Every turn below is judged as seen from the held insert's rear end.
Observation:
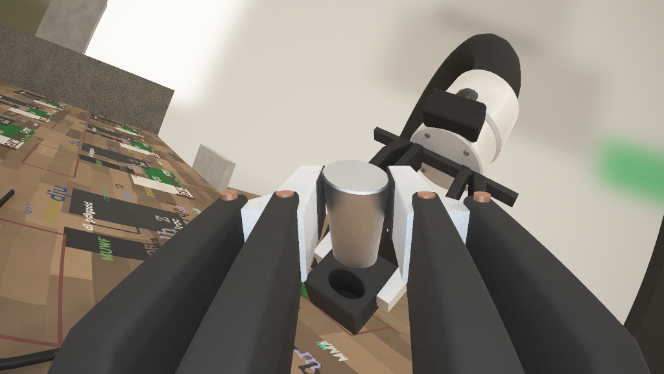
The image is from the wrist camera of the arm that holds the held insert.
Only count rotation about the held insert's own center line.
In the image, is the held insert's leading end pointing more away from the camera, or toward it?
Away
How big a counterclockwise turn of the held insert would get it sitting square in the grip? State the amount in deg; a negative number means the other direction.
12
